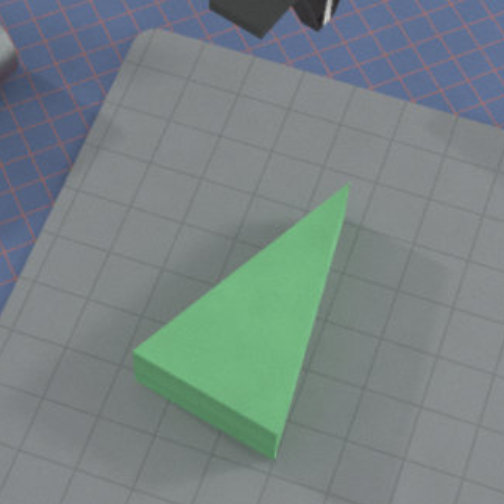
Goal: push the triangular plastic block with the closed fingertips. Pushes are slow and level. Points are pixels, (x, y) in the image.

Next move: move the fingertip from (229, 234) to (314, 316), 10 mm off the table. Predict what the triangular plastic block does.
It slides, and turns clockwise by about 35° (seen from above).
